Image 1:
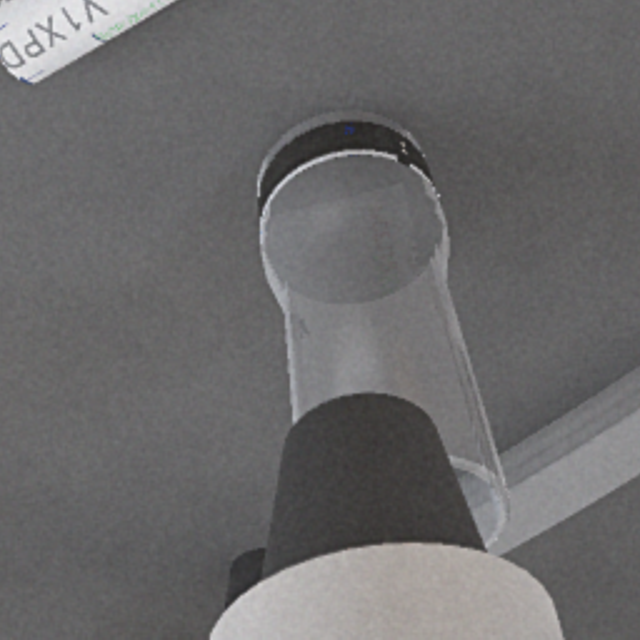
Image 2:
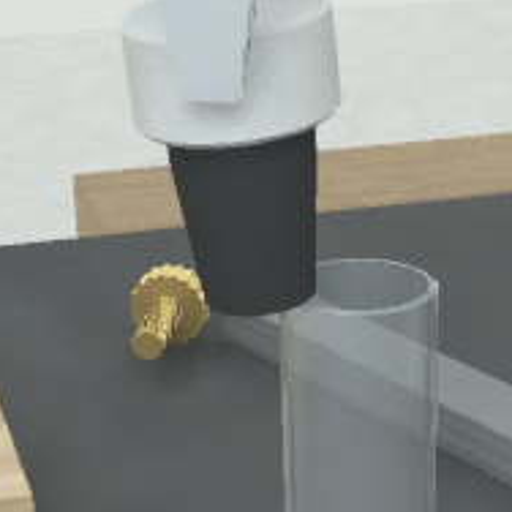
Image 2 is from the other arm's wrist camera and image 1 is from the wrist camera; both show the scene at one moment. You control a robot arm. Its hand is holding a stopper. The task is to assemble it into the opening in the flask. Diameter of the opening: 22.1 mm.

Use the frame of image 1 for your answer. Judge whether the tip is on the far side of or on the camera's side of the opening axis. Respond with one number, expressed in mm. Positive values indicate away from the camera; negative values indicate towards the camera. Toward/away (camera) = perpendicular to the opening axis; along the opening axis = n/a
-16
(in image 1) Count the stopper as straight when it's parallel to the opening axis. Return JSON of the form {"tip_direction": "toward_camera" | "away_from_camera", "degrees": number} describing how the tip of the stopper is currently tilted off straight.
{"tip_direction": "away_from_camera", "degrees": 5}
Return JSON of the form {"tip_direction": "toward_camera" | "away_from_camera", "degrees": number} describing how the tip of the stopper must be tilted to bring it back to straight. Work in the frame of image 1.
{"tip_direction": "toward_camera", "degrees": 5}
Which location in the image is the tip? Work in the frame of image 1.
[361, 451]
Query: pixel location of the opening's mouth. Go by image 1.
[407, 526]
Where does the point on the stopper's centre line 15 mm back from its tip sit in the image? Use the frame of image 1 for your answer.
[372, 548]
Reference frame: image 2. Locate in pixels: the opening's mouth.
[358, 284]
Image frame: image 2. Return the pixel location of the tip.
[260, 294]
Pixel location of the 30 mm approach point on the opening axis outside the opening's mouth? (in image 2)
[357, 94]
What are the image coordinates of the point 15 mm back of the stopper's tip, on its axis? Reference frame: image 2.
[248, 201]
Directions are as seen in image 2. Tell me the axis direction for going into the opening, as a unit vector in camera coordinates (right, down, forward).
[0.02, 0.90, 0.43]
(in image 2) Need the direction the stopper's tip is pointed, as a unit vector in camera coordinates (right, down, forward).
[0.10, 0.88, 0.46]
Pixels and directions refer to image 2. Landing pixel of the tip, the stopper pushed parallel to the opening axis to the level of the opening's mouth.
[260, 299]
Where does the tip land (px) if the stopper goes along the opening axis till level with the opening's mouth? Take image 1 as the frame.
[360, 446]
